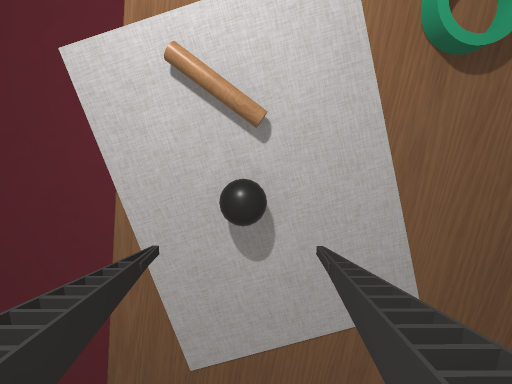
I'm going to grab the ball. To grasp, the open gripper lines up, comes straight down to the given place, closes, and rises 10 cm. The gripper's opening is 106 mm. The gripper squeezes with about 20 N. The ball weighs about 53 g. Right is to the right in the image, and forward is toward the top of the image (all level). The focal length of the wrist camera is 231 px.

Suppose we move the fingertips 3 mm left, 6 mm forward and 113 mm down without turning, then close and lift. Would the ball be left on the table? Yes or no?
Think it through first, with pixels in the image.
Open fingertips: (195, 203) and (287, 204)
Their height above the table: 31 mm
Way in: clear.
The fingers overlap it by 24 mm from their tips.
Width at the pads: 54 mm
Once gripped, the pads press on it about 10° from head-on.
Weight: about 53 g
Center of mass: (243, 202), 2 mm horizontally from the middle of where it's gripped
The pads can hold that.
Answer: No

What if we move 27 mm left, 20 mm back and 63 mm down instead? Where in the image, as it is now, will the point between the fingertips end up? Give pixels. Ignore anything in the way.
(214, 242)

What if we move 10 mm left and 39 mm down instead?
(228, 230)

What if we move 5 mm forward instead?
(238, 242)
